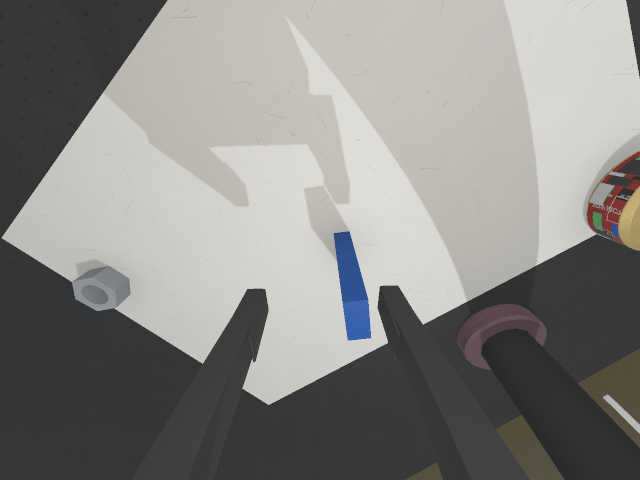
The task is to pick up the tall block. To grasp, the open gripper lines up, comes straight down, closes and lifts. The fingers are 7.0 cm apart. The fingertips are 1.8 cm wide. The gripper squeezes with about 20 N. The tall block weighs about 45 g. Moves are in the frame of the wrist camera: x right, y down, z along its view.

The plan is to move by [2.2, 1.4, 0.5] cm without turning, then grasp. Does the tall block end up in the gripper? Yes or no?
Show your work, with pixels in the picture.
Open fingertips: [302, 318] and [410, 316]
Their height above the table: 9.2 cm
Way in: clear.
The fingers overlap it by 0.5 cm from their tips.
Width at the pads: 1.7 cm
Once gripped, the pads press on it head-on.
Weight: about 45 g
Center of mass: [348, 275], 0.1 cm horizontally from the middle of where it's gripped
The pads can hold that.
Answer: Yes

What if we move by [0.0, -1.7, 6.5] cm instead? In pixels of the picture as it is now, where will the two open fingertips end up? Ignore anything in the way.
[283, 263] and [360, 261]

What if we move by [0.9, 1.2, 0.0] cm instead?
[281, 318] and [392, 315]

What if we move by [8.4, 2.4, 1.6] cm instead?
[393, 328] and [494, 326]

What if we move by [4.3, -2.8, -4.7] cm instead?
[342, 261] and [504, 257]

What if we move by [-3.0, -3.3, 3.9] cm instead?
[240, 245] and [328, 243]

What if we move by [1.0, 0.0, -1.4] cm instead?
[279, 305] and [402, 302]

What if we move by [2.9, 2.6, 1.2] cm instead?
[314, 333] and [417, 330]

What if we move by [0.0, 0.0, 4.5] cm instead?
[279, 285] and [365, 283]
